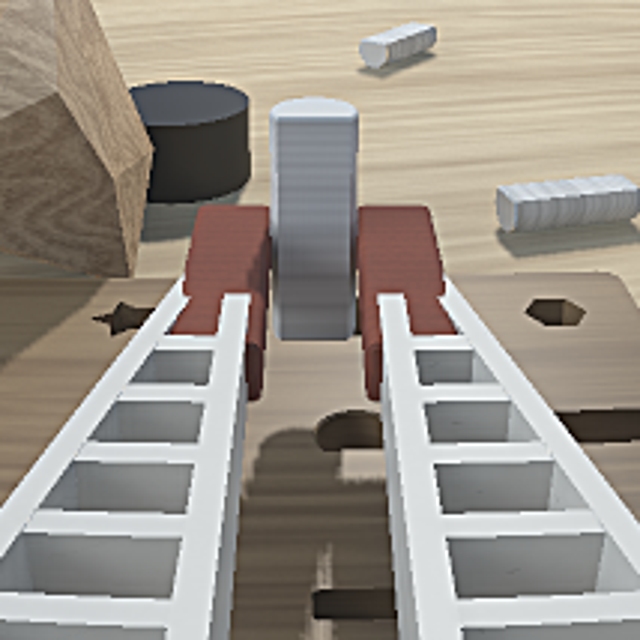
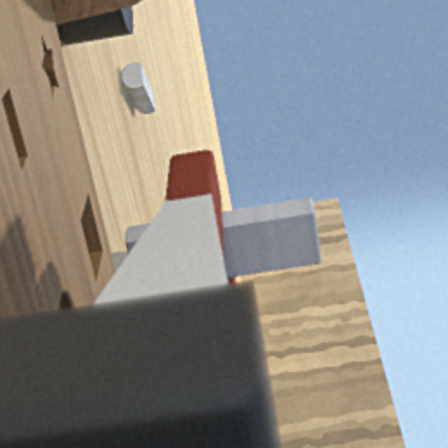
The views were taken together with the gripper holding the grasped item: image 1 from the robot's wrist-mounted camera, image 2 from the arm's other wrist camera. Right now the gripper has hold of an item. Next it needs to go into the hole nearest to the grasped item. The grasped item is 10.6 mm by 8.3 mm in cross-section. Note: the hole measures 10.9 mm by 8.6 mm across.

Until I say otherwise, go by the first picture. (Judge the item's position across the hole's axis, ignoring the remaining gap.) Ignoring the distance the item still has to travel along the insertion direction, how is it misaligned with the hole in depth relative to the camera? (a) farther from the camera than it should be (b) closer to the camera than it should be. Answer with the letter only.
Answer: a
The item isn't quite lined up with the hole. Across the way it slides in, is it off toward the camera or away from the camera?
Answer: away
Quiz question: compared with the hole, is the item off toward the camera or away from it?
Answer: Away from it
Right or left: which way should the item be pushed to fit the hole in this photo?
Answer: It should be pushed to the right.
